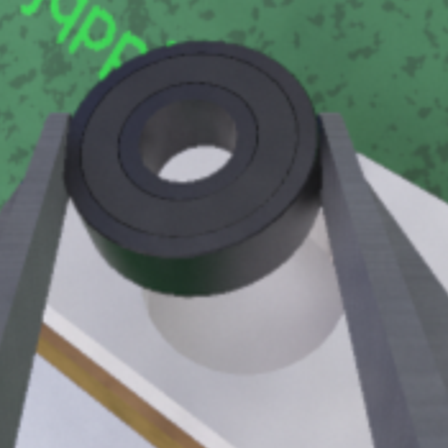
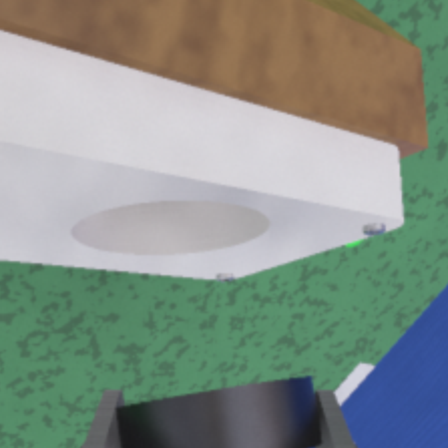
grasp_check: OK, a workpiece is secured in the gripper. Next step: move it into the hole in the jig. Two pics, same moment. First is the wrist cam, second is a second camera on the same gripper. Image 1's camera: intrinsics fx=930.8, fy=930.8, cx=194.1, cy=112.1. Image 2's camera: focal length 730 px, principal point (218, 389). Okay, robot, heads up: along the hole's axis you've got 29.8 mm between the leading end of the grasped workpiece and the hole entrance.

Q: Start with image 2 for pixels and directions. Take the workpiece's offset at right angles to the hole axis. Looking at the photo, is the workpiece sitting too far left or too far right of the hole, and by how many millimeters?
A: Too far right, 5.8 mm
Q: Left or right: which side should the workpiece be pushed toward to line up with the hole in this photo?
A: left
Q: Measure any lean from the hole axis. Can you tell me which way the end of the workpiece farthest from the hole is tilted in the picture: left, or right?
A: Right
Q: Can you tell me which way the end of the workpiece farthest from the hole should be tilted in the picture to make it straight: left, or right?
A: Left
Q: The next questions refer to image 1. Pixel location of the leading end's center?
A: (201, 185)
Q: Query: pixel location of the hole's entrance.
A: (244, 272)
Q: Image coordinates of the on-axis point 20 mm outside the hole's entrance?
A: (242, 217)
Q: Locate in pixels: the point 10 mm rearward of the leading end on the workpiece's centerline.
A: (189, 147)
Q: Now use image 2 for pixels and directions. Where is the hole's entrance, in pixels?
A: (171, 231)
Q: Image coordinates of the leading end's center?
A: (213, 392)
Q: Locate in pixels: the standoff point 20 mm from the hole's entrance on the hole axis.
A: (178, 340)
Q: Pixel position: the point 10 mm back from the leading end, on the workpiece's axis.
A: (222, 447)
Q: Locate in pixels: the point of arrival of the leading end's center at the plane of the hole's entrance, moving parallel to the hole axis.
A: (203, 229)
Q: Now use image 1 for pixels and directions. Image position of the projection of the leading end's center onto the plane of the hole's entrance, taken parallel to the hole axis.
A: (210, 273)
